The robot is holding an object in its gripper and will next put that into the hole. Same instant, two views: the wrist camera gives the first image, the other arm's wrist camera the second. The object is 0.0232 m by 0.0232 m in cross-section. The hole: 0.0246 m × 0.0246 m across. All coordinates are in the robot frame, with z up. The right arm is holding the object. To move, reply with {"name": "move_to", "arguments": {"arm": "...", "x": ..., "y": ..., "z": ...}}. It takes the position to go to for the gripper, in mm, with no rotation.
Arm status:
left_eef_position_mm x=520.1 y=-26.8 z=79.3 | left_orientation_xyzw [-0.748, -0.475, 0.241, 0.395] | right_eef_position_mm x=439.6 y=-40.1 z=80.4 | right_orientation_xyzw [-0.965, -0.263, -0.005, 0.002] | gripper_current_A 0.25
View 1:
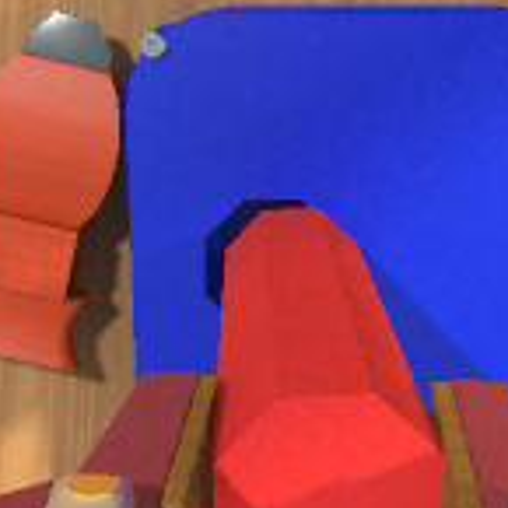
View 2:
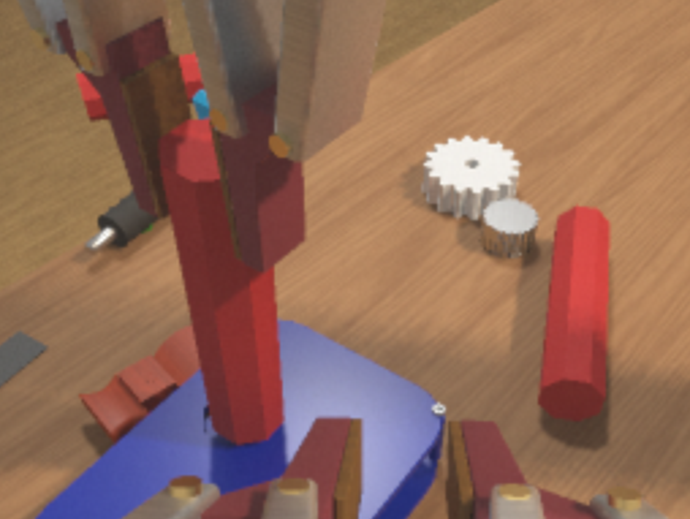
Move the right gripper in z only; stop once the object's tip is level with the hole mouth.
{"name": "move_to", "arguments": {"arm": "right", "x": 439.6, "y": -40.1, "z": 76.4}}
